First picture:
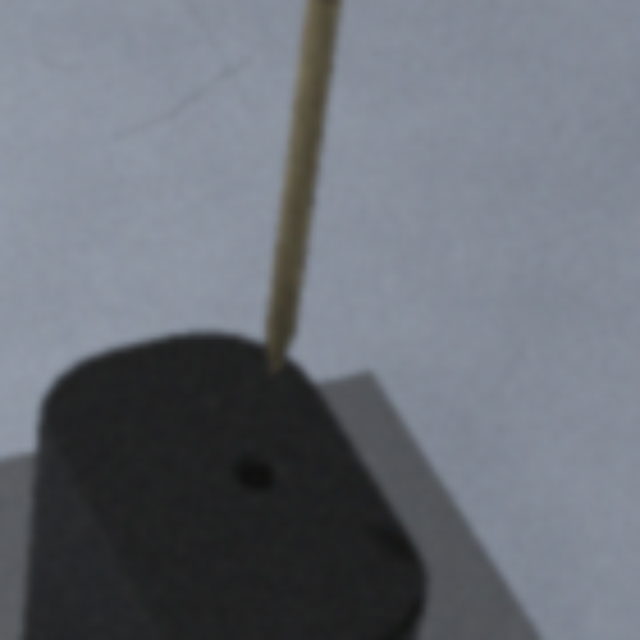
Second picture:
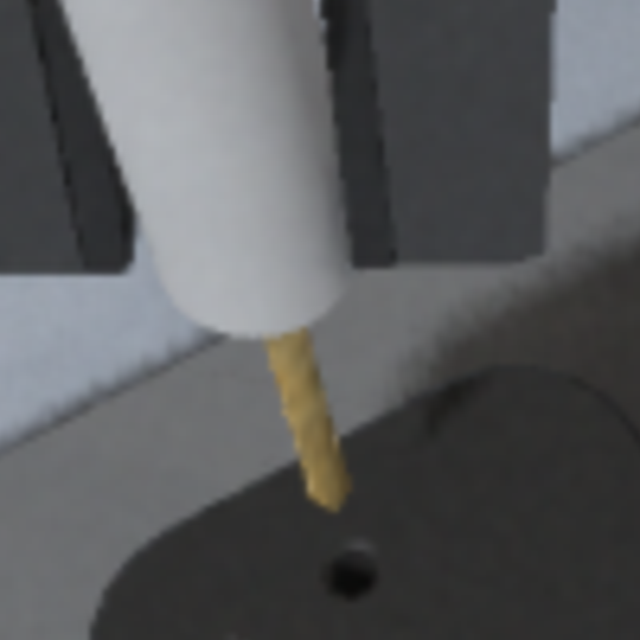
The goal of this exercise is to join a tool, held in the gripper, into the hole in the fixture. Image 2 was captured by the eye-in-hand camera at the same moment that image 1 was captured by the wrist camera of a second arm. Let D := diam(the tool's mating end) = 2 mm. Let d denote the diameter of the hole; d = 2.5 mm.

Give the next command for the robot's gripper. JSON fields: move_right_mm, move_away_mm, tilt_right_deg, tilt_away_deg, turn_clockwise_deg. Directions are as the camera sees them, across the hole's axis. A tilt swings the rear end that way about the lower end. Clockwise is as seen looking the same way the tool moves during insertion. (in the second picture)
{"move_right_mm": 0.0, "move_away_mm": 0.0, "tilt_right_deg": 0, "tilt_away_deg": 1, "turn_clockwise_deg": 0}
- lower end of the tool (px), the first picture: [275, 371]
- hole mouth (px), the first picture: [259, 471]
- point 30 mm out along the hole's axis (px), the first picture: [323, 76]
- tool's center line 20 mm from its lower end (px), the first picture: [311, 99]
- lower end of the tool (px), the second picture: [335, 507]
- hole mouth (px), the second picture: [352, 569]
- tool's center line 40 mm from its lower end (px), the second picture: [229, 136]
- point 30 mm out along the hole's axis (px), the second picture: [285, 319]
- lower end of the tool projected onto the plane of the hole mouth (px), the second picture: [351, 569]
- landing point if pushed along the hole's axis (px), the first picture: [259, 471]
